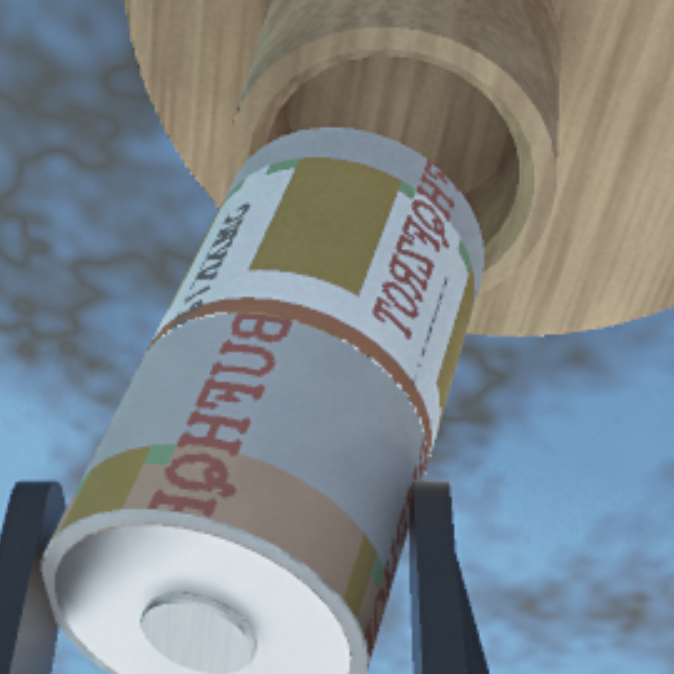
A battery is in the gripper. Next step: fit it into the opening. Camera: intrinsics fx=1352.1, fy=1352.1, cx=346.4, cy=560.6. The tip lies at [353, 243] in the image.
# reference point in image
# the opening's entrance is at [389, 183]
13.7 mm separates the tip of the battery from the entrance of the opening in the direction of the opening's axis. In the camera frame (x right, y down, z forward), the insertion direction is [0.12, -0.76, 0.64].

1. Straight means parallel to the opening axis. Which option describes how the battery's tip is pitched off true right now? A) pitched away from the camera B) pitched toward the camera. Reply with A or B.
B

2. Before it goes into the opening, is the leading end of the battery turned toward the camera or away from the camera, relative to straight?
toward

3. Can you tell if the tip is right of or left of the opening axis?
left

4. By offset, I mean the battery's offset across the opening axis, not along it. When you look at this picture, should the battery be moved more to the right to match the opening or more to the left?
right

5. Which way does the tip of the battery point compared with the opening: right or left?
Right

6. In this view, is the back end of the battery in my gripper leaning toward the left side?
Yes
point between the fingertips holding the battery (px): [237, 499]
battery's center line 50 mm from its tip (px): [234, 544]
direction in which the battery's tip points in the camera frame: [0.24, -0.75, 0.61]
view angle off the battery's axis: 40°
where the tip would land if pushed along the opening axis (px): [365, 179]
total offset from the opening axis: 3 mm
